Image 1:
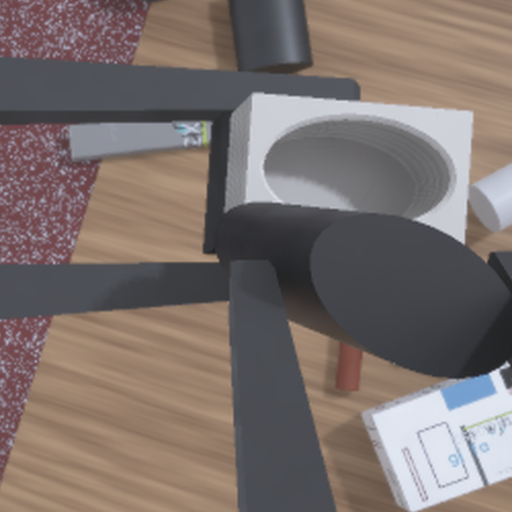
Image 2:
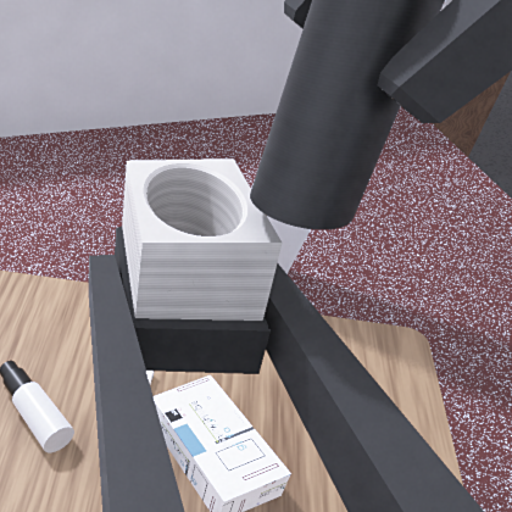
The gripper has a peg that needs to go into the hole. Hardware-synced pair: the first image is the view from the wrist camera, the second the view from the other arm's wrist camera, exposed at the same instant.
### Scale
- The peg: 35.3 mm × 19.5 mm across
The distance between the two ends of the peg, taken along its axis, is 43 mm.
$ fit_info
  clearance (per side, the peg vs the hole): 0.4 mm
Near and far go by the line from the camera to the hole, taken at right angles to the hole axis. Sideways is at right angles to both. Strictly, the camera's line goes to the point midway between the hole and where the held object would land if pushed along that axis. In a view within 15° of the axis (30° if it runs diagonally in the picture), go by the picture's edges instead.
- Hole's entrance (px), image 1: (358, 172)
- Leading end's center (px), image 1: (298, 266)
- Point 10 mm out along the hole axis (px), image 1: (378, 163)
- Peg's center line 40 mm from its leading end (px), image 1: (407, 295)
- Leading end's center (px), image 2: (300, 202)
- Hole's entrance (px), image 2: (193, 195)
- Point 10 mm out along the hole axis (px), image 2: (199, 153)
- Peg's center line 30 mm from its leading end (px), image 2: (359, 43)
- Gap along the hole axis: 4 mm
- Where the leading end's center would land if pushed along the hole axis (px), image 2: (296, 219)
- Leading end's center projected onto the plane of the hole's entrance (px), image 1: (292, 267)
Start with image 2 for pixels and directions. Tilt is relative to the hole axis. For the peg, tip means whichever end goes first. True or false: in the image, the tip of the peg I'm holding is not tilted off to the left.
False
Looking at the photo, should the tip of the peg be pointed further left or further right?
It should be pointed further right.
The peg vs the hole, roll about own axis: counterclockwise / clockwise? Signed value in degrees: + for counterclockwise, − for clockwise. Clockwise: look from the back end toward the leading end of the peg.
-22
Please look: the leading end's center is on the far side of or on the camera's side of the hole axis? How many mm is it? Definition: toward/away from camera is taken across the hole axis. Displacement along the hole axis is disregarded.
Camera's side, 5 mm
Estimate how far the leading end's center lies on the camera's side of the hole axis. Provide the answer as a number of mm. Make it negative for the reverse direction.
5
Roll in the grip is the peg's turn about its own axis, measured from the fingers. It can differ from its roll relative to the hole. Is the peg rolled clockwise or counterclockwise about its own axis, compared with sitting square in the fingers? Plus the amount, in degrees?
Clockwise, 30 deg
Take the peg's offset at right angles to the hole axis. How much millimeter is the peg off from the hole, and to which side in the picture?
21 mm to the right
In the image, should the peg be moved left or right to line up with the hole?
Left
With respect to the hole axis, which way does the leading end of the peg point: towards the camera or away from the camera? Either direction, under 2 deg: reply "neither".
Towards
